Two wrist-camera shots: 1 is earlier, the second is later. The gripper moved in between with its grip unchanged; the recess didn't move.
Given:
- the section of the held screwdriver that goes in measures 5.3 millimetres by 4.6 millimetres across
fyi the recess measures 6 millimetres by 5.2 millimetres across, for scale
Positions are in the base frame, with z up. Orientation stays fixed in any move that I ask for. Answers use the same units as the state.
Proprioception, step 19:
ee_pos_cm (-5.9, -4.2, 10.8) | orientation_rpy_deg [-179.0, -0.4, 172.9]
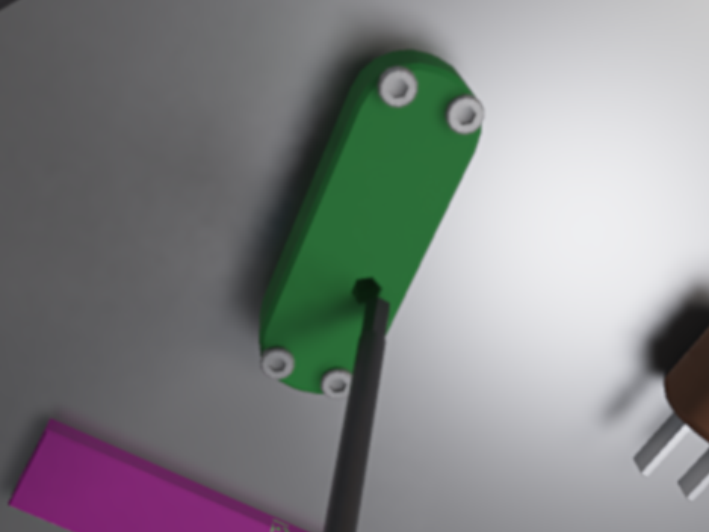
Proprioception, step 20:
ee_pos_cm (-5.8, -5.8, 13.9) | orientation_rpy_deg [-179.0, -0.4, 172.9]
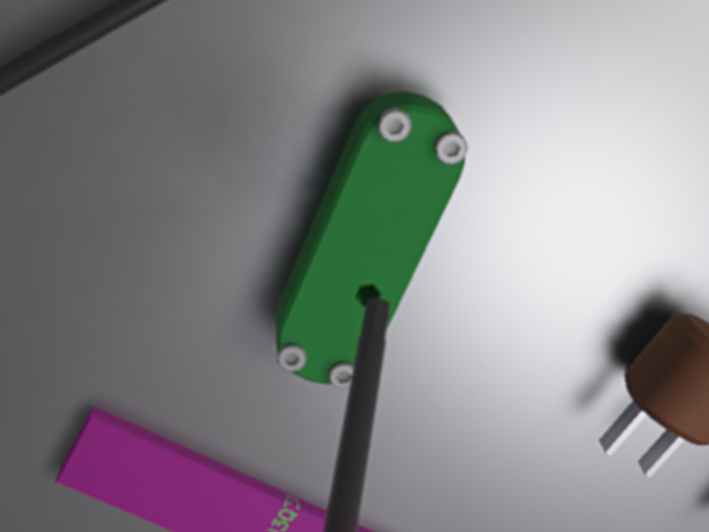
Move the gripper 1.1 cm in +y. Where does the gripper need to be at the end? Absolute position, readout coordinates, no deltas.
(-5.8, -4.7, 13.9)

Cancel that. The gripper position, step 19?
(-5.9, -4.2, 10.8)

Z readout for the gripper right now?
13.9
